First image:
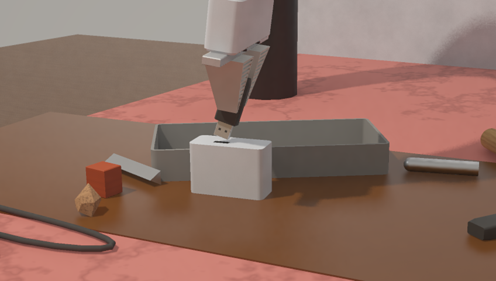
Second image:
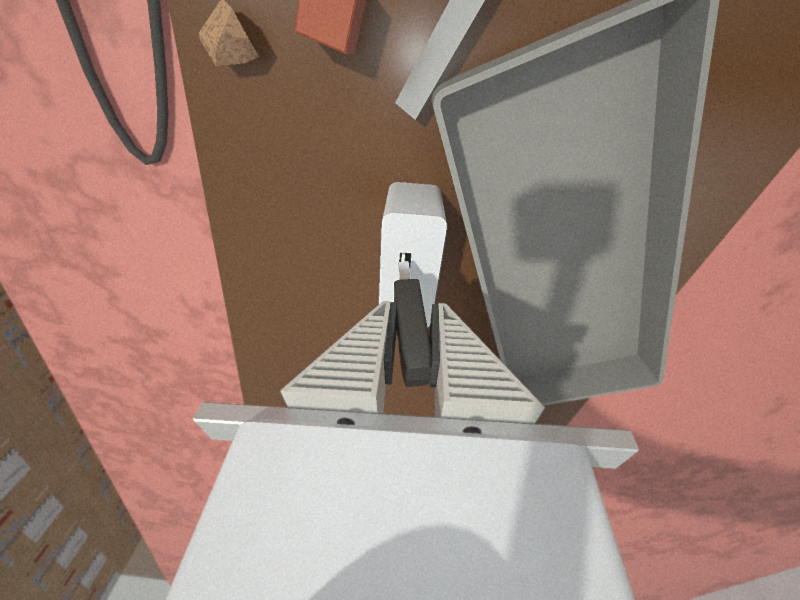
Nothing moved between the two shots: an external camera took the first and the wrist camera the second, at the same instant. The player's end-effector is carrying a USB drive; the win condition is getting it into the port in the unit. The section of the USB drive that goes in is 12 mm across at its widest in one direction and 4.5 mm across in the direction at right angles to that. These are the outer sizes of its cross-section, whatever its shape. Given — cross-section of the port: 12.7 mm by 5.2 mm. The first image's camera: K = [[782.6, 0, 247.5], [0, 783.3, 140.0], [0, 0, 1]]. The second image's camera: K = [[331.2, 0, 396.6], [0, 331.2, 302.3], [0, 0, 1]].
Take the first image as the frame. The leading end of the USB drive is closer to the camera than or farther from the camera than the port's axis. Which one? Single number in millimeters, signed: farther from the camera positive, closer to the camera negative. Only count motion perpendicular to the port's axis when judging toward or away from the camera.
-1
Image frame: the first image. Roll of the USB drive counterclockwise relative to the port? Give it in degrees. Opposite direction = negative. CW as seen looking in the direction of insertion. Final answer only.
+3
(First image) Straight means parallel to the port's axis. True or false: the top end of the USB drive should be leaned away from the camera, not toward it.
False
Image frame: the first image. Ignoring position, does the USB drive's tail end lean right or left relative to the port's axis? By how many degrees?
Right, 18 degrees
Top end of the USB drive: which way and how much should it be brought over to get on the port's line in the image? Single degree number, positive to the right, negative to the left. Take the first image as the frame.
-18°
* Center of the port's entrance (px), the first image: (221,142)
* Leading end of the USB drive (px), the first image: (221,136)
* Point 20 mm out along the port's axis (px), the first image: (221,117)
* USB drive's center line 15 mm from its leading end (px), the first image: (227,118)
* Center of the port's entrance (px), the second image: (404,265)
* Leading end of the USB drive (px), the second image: (402,270)
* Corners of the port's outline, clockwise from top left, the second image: (399,252), (411,253), (409,277), (397,276)
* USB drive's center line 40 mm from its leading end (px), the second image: (414,352)
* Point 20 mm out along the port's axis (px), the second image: (403,290)
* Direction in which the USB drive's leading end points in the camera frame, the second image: [-0.10, -0.80, 0.59]
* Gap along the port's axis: 5 mm
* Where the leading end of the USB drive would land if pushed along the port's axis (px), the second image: (403,265)
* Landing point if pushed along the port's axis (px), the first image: (221,142)
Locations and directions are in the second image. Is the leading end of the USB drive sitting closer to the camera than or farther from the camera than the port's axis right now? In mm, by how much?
0 mm
